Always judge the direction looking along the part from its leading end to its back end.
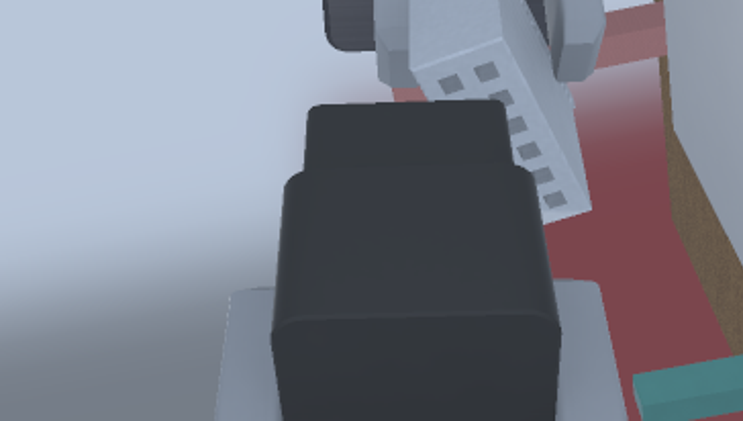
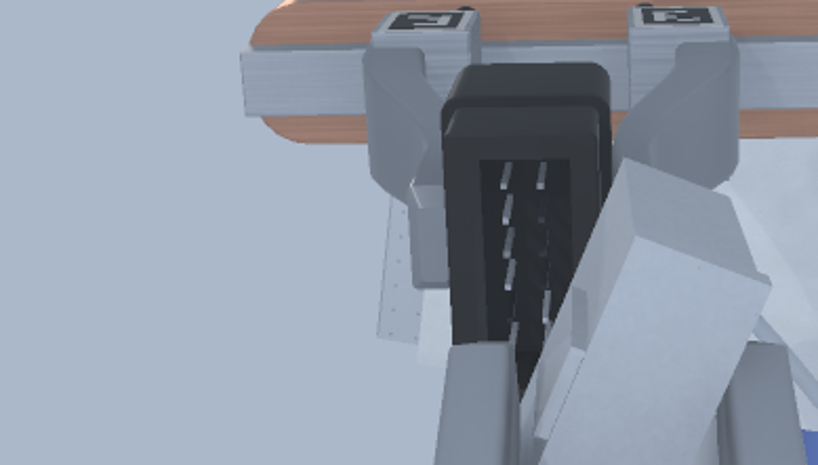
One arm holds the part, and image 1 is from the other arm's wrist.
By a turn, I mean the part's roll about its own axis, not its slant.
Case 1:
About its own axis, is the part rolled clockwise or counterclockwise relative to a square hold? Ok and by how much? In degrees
Counterclockwise, 23°
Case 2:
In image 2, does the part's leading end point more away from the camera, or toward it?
Away
